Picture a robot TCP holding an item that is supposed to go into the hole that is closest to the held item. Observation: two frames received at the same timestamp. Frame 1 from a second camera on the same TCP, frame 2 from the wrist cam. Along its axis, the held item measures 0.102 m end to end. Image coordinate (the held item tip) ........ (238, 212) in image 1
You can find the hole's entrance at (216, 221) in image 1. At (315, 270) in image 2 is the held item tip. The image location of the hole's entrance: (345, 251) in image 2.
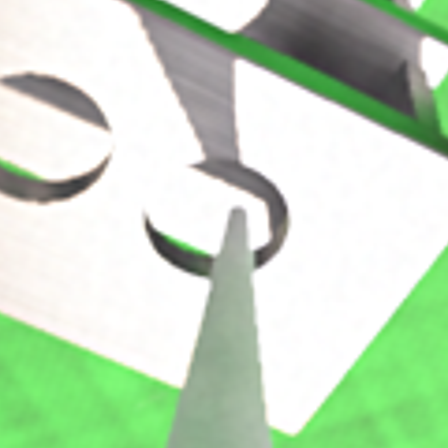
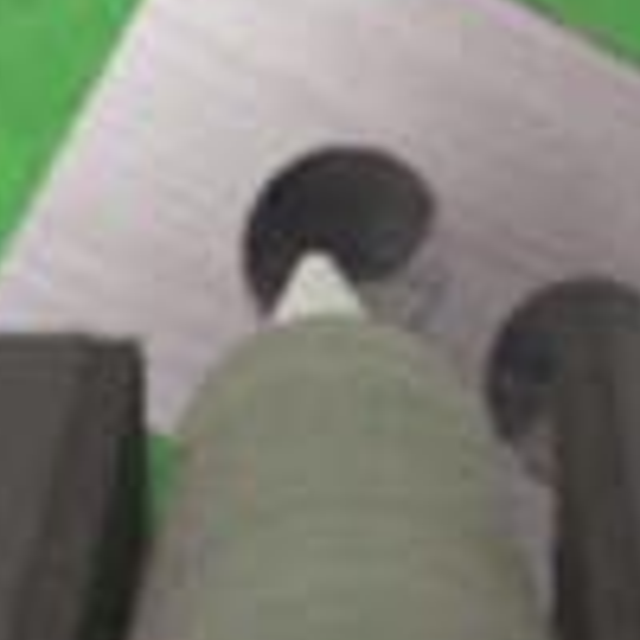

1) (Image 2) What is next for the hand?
Swing the item's rear end 2.1 degrees to the left, pivoting on its leading end. Shift the item 2 mm to the right. Then guide it straight in.
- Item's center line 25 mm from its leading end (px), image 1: (223, 392)
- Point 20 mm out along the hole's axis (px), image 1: (211, 361)
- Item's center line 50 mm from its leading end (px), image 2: (329, 498)
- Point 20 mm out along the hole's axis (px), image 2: (342, 314)
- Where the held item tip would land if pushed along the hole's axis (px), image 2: (315, 270)
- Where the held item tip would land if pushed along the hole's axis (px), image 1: (238, 211)
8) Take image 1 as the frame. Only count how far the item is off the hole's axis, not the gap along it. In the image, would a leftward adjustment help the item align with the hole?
Yes
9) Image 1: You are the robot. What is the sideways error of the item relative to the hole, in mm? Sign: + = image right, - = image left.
+2 mm
